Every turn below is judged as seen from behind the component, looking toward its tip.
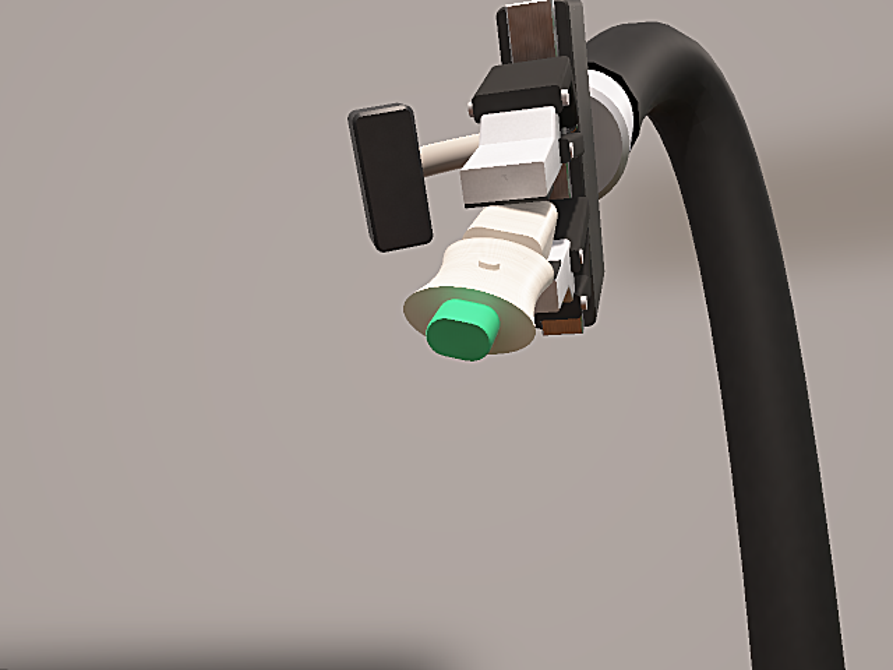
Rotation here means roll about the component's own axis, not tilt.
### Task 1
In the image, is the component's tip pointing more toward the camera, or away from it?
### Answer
Toward

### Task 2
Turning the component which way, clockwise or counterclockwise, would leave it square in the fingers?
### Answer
Clockwise
